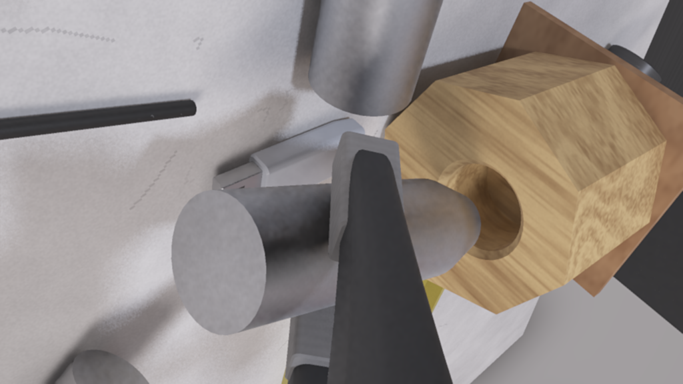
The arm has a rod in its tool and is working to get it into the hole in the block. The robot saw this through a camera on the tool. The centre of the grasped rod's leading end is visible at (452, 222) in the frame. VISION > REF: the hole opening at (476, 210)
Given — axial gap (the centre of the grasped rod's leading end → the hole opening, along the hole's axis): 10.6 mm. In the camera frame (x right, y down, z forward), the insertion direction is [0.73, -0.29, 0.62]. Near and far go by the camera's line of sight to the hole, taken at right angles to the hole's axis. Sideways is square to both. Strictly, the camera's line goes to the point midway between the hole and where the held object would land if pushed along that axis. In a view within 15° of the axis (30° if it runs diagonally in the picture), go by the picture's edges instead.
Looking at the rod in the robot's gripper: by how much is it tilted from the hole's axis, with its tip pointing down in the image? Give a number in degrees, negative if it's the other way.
9
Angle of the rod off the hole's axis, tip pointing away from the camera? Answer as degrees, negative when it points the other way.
15
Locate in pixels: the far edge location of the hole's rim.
(447, 225)
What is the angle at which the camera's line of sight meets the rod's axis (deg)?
30
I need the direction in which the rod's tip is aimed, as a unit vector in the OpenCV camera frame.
[0.63, -0.05, 0.77]
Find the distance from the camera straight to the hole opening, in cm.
18.5 cm
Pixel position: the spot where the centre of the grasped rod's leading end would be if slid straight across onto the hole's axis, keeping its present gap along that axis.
(453, 222)
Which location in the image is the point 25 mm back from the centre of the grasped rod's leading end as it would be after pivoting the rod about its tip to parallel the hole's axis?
(389, 255)
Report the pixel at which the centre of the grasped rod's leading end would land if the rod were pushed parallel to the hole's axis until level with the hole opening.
(476, 210)
